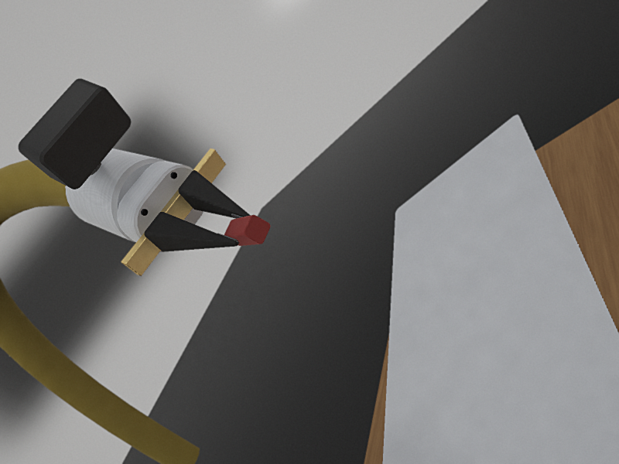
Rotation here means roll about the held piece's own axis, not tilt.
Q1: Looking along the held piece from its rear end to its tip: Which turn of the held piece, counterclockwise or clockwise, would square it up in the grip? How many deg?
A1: Counterclockwise, 10.2°
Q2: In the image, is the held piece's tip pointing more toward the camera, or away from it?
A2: Toward
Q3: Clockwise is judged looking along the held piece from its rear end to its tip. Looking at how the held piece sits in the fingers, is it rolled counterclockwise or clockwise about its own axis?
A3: Clockwise
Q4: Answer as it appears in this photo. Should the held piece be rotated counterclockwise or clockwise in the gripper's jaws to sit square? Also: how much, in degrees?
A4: Clockwise, 10.2°
